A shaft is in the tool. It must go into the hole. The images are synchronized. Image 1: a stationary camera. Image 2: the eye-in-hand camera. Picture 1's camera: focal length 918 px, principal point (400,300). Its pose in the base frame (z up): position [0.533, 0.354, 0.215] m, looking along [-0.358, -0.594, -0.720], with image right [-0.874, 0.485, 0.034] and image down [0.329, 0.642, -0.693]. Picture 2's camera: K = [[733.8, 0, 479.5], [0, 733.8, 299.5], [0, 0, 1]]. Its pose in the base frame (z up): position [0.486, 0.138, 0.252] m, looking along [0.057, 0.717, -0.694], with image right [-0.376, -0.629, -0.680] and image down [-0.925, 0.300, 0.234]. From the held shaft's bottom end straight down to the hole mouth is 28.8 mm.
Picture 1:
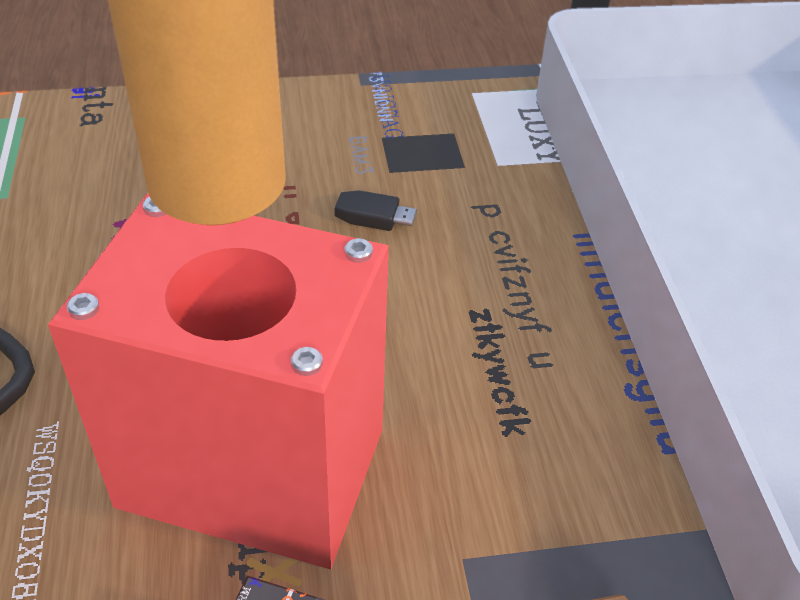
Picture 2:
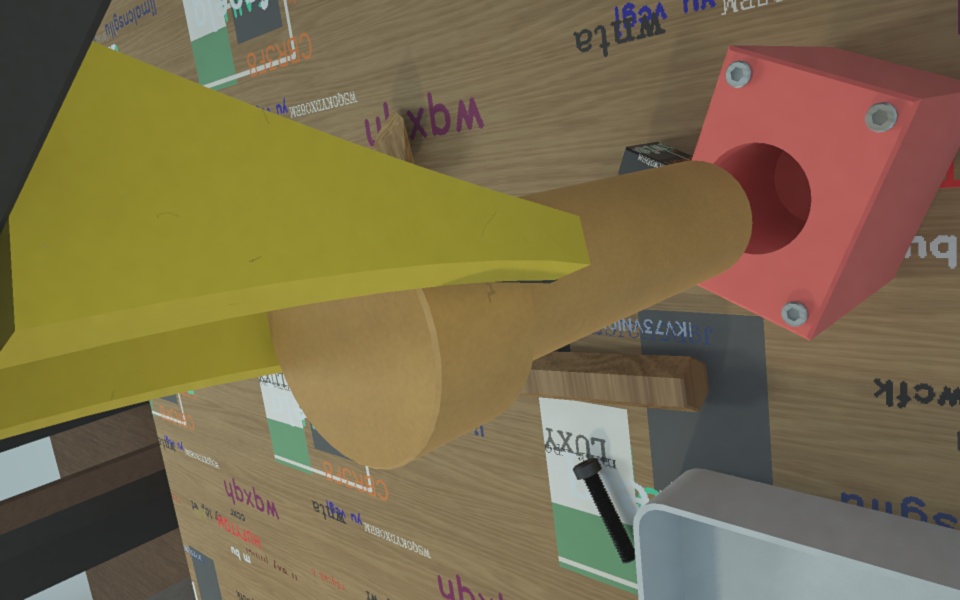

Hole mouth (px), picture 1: (231,292)
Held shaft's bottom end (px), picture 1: (218,187)
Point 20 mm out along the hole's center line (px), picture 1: (221,221)
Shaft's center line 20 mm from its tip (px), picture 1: (205,98)
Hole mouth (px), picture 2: (753,199)
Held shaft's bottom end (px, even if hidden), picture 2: (698,218)
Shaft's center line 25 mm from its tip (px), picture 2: (639,238)
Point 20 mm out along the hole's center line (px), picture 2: (717,211)
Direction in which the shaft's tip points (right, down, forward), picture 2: [0.68, -0.23, 0.69]
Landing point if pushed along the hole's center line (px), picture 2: (753,200)
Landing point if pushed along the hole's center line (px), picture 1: (232,292)
